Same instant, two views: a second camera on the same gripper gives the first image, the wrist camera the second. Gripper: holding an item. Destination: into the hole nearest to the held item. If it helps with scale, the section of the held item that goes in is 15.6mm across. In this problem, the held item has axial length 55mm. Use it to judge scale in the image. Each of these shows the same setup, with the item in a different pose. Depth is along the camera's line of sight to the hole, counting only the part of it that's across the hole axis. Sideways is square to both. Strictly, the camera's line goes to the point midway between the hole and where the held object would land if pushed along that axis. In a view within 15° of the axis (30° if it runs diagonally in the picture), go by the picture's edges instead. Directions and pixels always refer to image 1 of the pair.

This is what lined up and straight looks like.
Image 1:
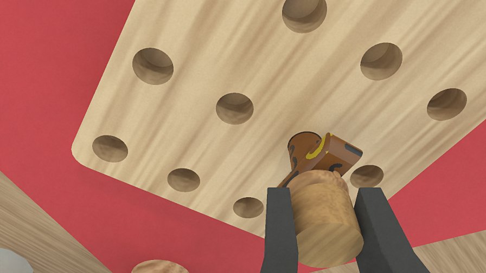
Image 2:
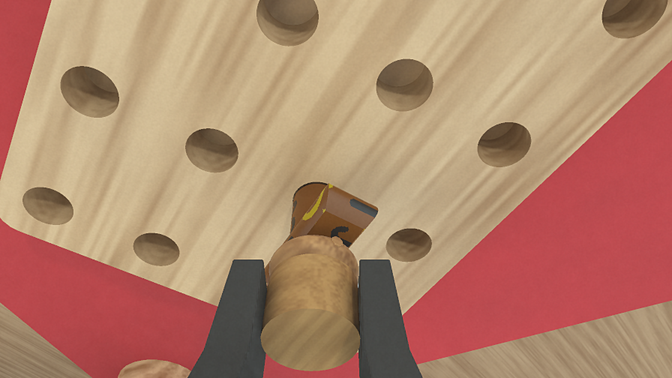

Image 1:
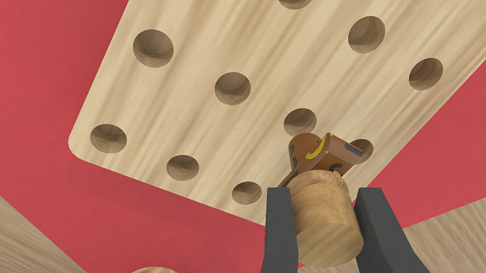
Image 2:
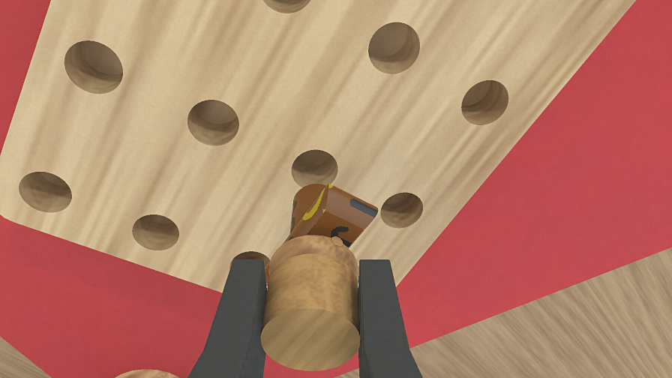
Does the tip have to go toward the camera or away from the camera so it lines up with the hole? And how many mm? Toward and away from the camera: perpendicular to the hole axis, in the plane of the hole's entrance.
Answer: Toward, 4 mm

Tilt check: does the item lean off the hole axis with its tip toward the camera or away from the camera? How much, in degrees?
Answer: Toward, 1 degree

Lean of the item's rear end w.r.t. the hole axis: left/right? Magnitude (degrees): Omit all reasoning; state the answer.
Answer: Left, 8 degrees

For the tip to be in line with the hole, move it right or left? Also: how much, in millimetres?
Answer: Right, 2 mm
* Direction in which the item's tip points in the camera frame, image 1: [0.00, -0.60, 0.80]

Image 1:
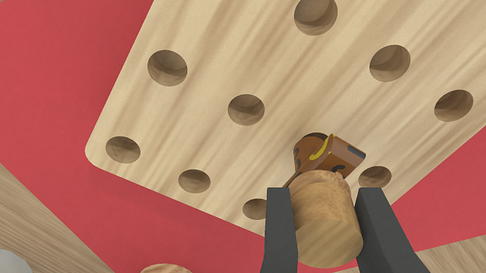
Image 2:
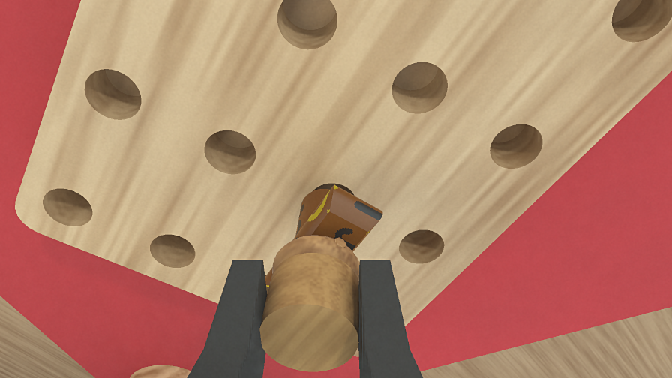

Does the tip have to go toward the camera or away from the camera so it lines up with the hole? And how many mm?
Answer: Away, 1 mm

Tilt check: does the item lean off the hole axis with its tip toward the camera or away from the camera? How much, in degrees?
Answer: Away, 3 degrees

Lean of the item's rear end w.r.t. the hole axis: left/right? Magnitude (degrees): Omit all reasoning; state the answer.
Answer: Left, 2 degrees

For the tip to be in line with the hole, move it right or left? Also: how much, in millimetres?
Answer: Right, 2 mm
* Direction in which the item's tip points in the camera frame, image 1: [0.05, -0.55, 0.83]
